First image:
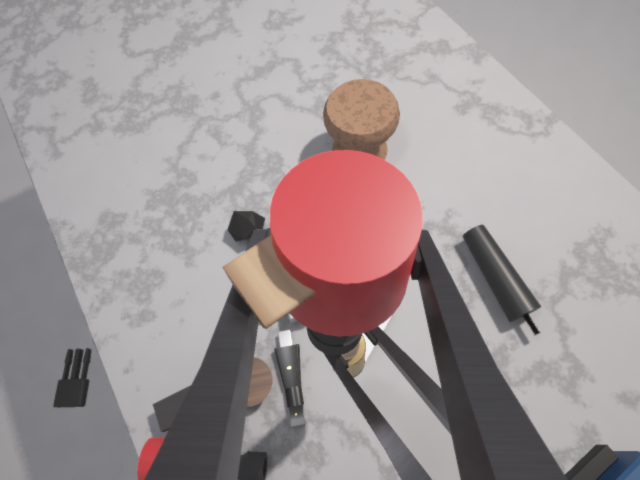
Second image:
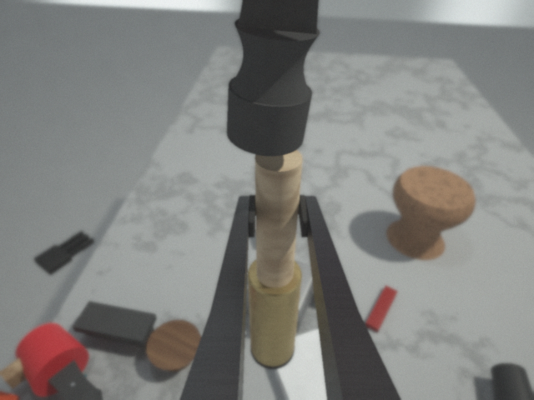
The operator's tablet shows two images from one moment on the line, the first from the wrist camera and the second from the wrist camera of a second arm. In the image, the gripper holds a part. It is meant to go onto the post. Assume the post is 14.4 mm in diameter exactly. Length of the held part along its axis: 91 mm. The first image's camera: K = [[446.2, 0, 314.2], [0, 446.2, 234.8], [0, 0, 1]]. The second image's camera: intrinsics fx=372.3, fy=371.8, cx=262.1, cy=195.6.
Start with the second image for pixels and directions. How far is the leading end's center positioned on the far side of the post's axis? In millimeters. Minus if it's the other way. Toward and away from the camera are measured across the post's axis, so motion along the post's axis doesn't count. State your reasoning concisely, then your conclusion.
The second image: leading end at (265, 135), post at (278, 157)
The first image: leading end at (334, 327), post at (342, 323)
Let g be the gap along the axis, d the offset away from the second image's camera, and s the offset to the right in the second image
s ≈ -4.1 mm
In the second image it looks 6.2 mm out along the axis: 0.83 g + 0.55 d + 0.01 s = 6.2
In the first image it looks -0.9 mm out along the axis: 0.21 g + 0.86 d + 0.47 s = -0.9
Solving: g = 8.0 mm, d = -0.8 mm
Final answer: -0.8
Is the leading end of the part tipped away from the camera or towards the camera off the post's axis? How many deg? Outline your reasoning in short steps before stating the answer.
Leading end at (265, 135)
30 mm back along its center line: (277, 23)
If it were straight, that would be at (265, 23)
The difference has a component of 0.2 px away from the camera
At about 1.18 px/mm, that's 0.2 / 1.18 = 0.2 mm
Its tail end leans asin(0.2 / 30) = 0° that way
Final answer: 0°
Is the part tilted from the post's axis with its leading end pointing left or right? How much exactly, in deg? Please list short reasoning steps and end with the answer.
Leading end at (265, 135)
30 mm back along its center line: (277, 23)
If it were straight, that would be at (265, 23)
The difference has a component of 12.0 px right
At about 4.27 px/mm, that's 12.0 / 4.27 = 2.8 mm
Its tail end leans asin(2.8 / 30) = 5° that way, so its leading end points left
Final answer: Left, 5°
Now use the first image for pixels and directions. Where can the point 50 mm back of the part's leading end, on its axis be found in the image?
(339, 281)
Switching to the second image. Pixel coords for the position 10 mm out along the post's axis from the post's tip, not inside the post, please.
(279, 127)
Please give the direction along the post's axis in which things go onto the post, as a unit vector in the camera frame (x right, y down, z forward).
[0.00, 0.77, 0.63]
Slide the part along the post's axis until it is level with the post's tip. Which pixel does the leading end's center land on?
(265, 158)
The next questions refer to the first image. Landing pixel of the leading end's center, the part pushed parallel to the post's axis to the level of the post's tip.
(335, 331)
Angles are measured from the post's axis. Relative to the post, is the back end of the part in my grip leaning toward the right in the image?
Yes
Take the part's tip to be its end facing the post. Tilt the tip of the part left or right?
Right
